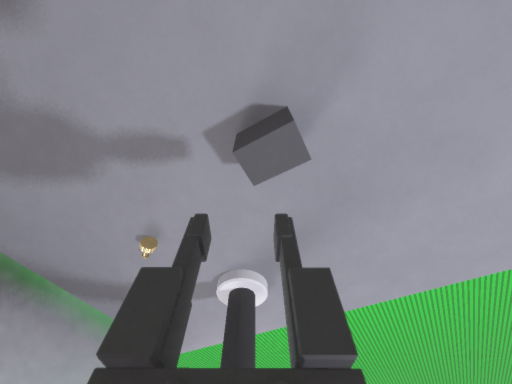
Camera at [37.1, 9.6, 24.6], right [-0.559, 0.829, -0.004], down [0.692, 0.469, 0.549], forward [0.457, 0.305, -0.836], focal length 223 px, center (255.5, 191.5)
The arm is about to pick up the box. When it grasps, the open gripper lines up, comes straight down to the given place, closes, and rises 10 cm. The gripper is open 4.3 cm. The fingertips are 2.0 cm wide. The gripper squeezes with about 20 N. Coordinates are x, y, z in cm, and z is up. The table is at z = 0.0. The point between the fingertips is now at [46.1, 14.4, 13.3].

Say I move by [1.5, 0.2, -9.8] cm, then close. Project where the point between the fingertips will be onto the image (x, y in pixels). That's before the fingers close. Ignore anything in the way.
[241, 173]

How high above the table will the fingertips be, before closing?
3.5 cm

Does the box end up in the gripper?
No.

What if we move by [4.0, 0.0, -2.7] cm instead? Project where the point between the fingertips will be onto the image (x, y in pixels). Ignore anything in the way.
[218, 233]

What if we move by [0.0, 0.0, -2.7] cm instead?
[243, 203]

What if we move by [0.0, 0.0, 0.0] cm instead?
[241, 226]

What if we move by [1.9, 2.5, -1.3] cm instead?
[257, 243]

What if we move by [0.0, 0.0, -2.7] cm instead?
[243, 202]

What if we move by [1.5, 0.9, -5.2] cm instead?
[244, 202]

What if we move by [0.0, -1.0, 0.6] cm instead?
[228, 226]

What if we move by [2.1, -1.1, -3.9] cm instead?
[220, 205]
